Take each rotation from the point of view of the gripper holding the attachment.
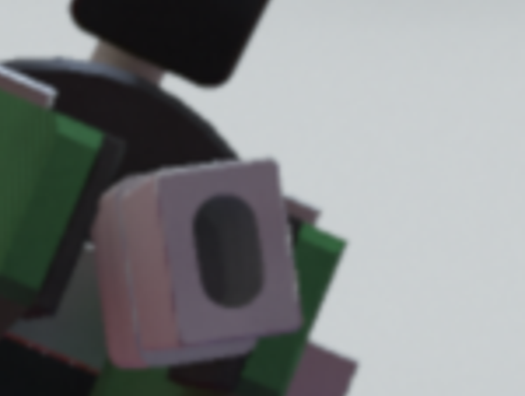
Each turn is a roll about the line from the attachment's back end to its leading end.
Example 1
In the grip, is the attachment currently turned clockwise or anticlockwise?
clockwise
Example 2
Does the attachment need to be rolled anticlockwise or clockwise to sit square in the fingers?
anticlockwise
